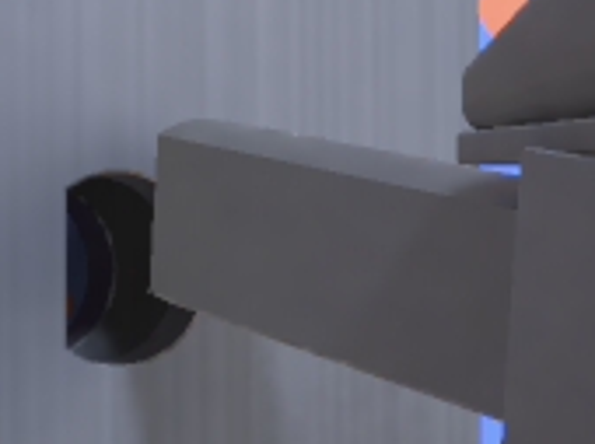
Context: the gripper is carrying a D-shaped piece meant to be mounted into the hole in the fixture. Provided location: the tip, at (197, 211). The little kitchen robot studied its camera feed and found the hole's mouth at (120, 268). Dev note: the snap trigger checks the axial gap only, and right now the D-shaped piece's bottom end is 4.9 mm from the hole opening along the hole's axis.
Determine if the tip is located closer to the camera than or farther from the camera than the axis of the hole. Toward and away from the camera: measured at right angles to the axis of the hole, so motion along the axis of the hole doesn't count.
farther

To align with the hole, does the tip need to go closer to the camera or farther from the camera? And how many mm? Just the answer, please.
2.8 mm closer

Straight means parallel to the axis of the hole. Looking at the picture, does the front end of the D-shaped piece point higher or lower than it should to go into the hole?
higher

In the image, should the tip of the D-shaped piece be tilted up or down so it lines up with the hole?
down

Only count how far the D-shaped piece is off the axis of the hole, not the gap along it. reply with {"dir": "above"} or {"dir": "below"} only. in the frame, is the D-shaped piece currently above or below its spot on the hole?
{"dir": "above"}

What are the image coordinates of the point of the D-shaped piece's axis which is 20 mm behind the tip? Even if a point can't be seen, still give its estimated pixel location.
(367, 257)

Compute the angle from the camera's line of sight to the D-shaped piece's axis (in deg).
26

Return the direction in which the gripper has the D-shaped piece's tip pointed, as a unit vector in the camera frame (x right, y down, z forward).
[-0.46, -0.12, 0.88]

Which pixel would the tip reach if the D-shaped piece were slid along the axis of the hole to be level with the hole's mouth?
(162, 214)

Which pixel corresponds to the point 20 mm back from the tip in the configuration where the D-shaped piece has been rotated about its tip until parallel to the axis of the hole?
(369, 200)

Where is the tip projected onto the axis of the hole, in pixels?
(154, 268)

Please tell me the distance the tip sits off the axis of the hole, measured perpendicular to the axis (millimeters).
4.2
